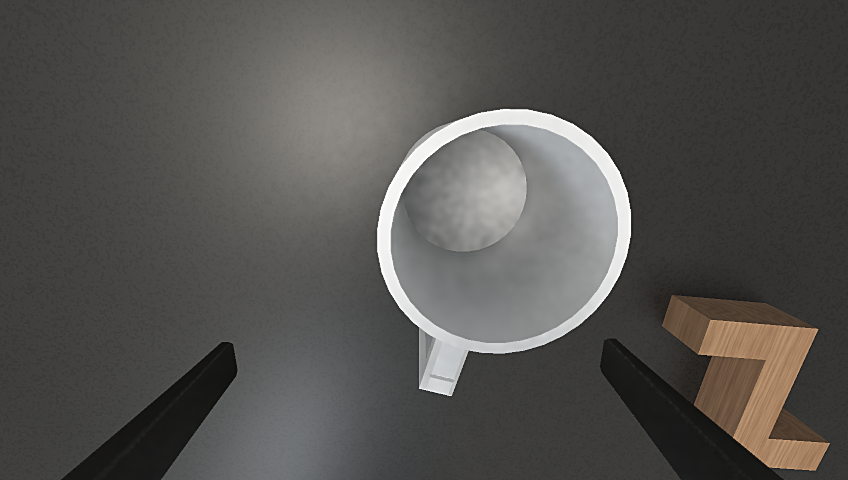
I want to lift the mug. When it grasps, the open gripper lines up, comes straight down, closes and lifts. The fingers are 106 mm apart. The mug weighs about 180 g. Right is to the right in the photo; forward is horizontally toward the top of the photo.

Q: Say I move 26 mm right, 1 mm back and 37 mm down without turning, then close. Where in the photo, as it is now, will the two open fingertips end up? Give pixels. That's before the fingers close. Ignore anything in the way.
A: (350, 301) and (621, 299)

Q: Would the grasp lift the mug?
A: Yes.

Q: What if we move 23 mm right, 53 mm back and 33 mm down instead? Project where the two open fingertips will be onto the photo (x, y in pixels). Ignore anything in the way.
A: (347, 418) and (599, 414)

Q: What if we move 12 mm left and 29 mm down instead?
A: (242, 309) and (531, 307)
